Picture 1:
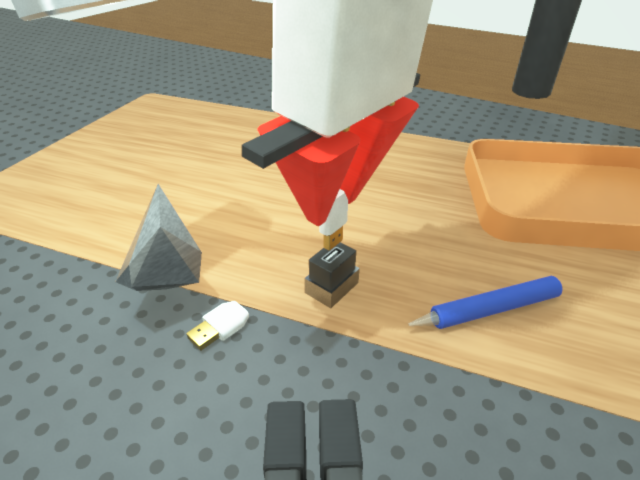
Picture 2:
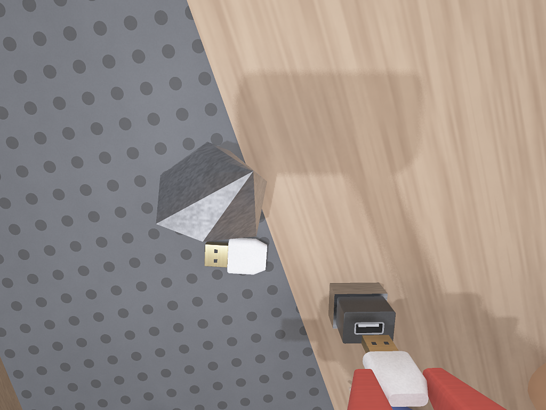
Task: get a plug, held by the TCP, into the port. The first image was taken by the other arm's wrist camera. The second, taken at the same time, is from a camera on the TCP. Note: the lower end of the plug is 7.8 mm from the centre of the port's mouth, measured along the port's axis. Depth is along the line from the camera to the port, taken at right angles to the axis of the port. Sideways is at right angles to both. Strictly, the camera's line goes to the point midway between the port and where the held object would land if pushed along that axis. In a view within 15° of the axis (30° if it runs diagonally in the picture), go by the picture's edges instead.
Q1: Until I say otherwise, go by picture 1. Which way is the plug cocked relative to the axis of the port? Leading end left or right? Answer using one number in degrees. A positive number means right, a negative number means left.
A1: 0

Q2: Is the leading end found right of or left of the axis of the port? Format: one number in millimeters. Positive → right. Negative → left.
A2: 0

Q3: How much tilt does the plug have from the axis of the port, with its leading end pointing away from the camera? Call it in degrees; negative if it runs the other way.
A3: 0

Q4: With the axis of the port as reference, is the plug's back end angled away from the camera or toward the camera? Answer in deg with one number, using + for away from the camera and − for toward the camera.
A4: 0

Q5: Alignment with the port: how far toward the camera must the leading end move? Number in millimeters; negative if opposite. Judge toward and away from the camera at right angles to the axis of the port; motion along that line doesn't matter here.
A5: 0

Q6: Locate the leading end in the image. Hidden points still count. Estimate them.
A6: (333, 244)

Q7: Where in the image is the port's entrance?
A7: (332, 254)

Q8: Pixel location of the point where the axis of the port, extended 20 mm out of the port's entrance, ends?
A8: (333, 226)

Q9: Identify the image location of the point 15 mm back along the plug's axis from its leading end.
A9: (333, 222)

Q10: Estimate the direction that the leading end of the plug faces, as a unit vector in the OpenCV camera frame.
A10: [0.00, 0.79, 0.62]

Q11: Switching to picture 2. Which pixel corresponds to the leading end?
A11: (374, 339)

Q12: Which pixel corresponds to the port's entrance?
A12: (369, 328)

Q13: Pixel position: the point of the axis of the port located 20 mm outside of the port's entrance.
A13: (385, 359)

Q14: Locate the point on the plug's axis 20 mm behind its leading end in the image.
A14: (394, 373)

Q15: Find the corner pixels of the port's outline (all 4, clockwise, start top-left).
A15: (356, 323), (382, 323), (381, 332), (355, 333)

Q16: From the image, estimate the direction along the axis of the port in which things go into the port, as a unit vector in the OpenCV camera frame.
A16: [-0.02, -0.21, 0.98]

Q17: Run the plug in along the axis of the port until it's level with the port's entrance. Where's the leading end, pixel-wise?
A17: (369, 328)

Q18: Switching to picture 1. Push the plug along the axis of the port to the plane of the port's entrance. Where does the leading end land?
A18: (332, 254)
